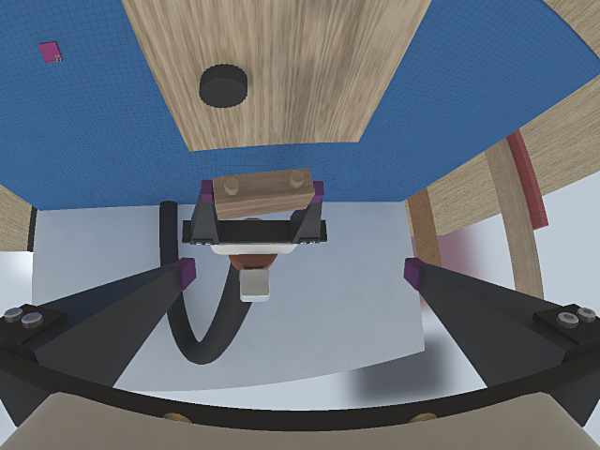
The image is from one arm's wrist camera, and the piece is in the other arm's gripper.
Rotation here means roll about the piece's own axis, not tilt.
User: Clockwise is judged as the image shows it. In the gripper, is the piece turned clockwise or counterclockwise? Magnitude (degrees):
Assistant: 8 degrees counterclockwise
